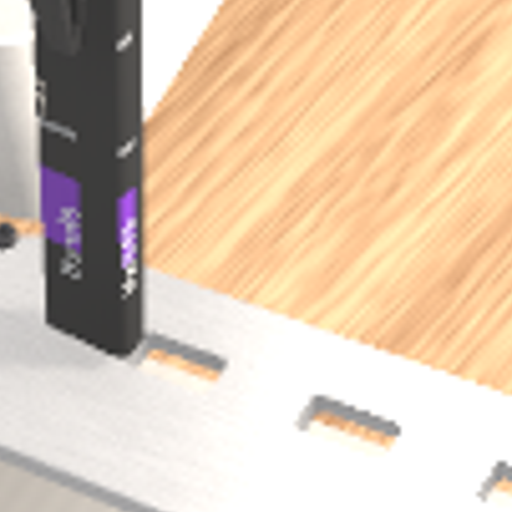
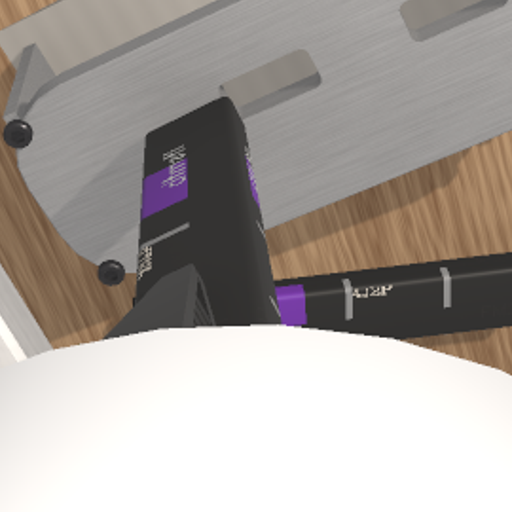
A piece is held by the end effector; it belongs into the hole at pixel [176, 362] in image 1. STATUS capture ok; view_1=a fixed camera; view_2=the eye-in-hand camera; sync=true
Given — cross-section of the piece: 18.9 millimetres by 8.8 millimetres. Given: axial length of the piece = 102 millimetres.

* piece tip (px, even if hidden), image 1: (96, 329)
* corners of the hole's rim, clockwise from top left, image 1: (146, 329), (230, 360), (206, 395), (122, 363)
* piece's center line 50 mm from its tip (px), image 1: (90, 143)
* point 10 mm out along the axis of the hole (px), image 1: (166, 330)
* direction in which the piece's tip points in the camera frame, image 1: [0.03, 0.74, 0.68]
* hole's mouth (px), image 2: (269, 85)
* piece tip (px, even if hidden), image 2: (195, 132)
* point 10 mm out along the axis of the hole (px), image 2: (272, 109)
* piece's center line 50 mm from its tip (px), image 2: (201, 234)
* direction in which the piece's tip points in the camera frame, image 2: [0.00, -0.34, 0.94]
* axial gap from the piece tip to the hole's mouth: 3.1 mm
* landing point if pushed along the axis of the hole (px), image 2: (195, 125)
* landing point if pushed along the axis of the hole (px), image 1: (99, 339)

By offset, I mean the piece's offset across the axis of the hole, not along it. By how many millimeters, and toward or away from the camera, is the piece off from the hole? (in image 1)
11.1 mm away from the camera.

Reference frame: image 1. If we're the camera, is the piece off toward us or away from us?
away from us

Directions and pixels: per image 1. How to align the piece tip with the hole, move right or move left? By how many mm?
right, 13.1 mm

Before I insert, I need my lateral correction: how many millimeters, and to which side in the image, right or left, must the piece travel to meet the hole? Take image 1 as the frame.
13.1 mm, right

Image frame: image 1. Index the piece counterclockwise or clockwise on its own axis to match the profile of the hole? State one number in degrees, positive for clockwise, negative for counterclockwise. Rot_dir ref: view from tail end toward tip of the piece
0

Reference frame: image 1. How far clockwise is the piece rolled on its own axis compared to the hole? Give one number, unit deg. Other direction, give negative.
0

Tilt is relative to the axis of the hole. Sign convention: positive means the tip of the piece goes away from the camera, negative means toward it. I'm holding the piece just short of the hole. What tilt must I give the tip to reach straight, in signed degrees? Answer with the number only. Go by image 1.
2
